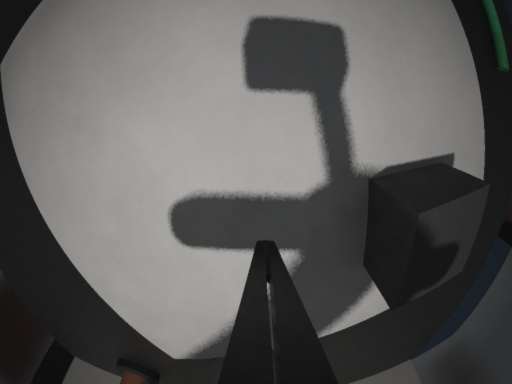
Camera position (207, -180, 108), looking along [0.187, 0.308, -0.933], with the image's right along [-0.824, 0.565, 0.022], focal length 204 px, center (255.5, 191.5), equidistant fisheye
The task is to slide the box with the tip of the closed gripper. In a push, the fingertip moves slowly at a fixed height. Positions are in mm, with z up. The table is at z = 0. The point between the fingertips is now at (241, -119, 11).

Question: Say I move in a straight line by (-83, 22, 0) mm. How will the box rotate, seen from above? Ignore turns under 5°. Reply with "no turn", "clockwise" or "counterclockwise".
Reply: clockwise

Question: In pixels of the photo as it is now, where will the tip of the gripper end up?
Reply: (393, 196)
